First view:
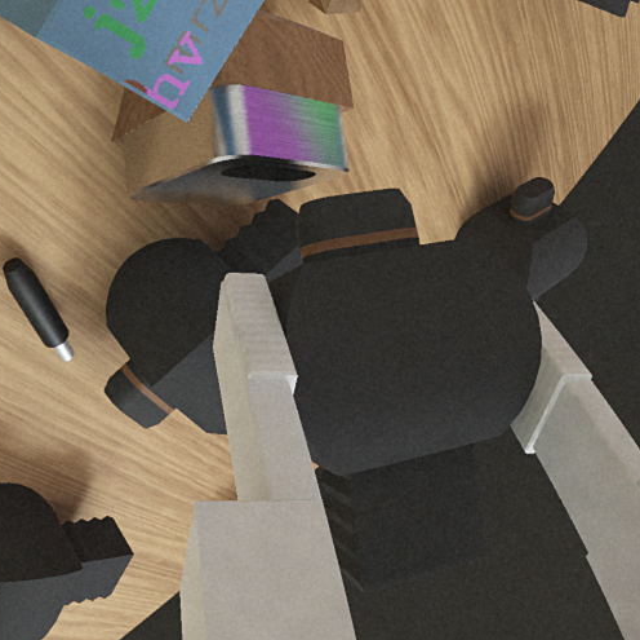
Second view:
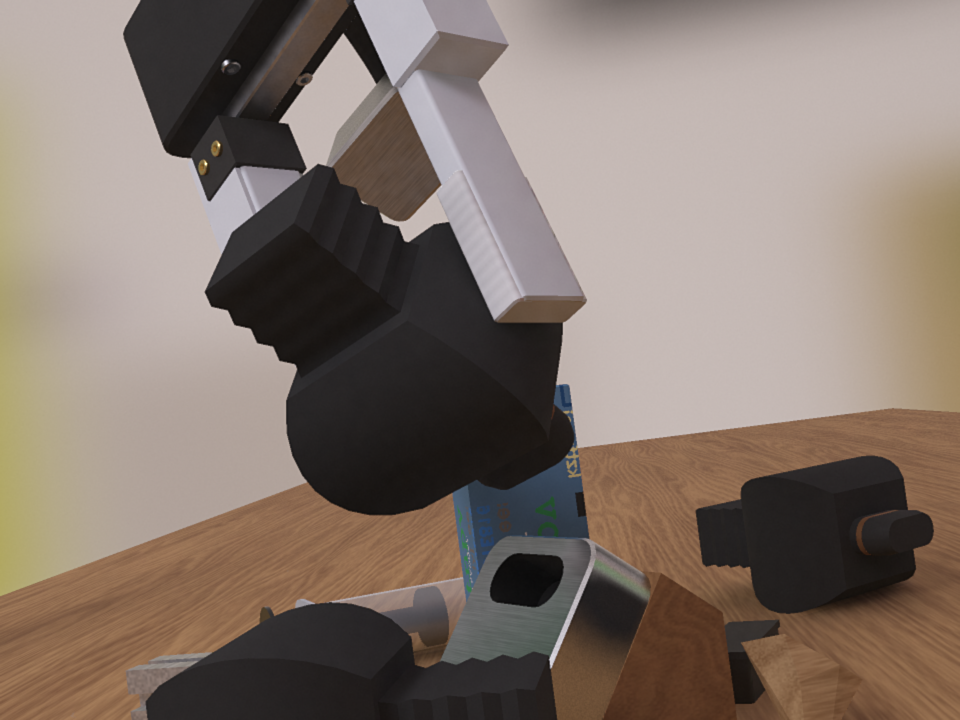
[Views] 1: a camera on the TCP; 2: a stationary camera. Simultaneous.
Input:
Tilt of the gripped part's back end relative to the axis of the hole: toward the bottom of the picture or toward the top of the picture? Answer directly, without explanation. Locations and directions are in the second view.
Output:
up

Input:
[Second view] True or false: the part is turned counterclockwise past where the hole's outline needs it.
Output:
True

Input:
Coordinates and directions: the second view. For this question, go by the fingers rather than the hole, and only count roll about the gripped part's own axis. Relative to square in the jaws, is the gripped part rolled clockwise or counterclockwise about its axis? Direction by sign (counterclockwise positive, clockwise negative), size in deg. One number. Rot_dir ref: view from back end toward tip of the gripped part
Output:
0.9

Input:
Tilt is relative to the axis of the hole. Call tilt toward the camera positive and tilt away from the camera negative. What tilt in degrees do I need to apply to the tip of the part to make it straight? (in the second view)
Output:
+2.3°

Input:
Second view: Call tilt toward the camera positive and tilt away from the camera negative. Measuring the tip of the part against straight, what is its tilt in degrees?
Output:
-2.3°

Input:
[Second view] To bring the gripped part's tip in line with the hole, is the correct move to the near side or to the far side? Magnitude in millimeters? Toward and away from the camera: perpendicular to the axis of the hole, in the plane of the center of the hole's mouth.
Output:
near side, 6.4 mm
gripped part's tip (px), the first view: (350, 198)
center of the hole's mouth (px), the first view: (269, 173)
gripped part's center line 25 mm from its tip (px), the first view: (372, 303)
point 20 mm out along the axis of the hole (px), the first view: (277, 248)
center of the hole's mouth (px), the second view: (525, 579)
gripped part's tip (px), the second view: (535, 459)
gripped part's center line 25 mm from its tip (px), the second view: (463, 399)
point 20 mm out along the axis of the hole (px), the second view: (461, 540)
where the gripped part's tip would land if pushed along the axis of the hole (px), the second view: (569, 482)
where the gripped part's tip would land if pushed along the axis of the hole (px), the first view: (345, 150)

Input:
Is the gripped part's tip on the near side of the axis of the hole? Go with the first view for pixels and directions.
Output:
yes

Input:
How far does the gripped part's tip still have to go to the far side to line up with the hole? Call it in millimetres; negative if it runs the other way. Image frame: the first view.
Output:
17.5

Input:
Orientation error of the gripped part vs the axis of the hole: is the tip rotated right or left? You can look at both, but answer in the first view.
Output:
left

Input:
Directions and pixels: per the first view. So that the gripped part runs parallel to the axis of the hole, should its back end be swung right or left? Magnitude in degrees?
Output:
left, 6.4 deg
